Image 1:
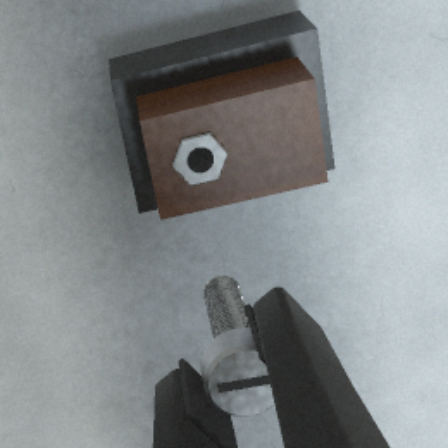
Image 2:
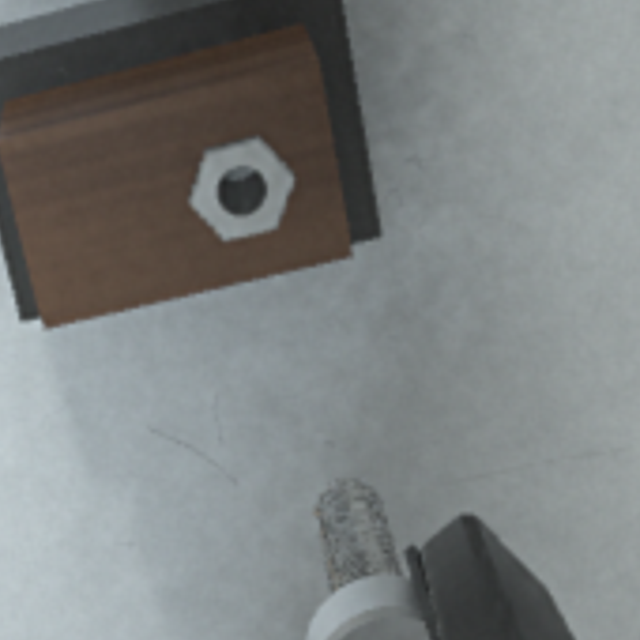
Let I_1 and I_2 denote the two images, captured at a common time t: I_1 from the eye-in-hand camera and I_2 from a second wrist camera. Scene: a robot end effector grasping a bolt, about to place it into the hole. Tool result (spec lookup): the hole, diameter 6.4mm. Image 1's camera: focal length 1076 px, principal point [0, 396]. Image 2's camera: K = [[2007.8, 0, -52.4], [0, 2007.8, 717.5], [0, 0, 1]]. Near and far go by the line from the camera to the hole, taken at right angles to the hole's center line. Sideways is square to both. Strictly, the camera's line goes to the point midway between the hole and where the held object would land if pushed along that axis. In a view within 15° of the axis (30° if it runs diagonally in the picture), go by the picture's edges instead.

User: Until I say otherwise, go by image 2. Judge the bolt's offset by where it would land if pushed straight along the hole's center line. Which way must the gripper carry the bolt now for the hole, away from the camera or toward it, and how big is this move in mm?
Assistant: Toward the camera, 6.0 mm.
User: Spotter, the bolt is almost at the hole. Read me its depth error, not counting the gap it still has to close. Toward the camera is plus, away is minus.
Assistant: -6.0 mm
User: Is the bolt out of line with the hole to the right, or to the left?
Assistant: right
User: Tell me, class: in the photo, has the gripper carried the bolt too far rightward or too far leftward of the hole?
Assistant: It has carried it too far rightward.
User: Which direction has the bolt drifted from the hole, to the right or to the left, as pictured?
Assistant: It has drifted to the right.
